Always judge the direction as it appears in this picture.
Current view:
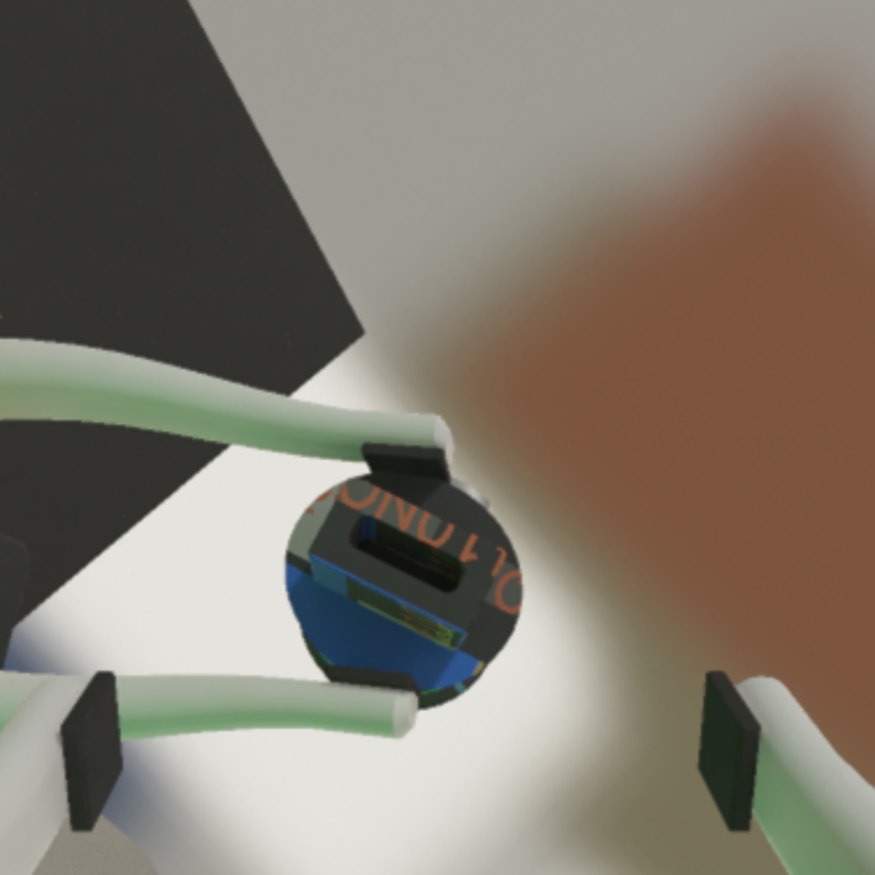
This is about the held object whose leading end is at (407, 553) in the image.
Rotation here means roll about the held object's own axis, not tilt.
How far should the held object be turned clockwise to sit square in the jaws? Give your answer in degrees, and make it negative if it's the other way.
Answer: -19

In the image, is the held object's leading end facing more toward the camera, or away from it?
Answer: Toward

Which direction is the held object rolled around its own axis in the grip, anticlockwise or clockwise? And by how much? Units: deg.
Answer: Clockwise, 19°
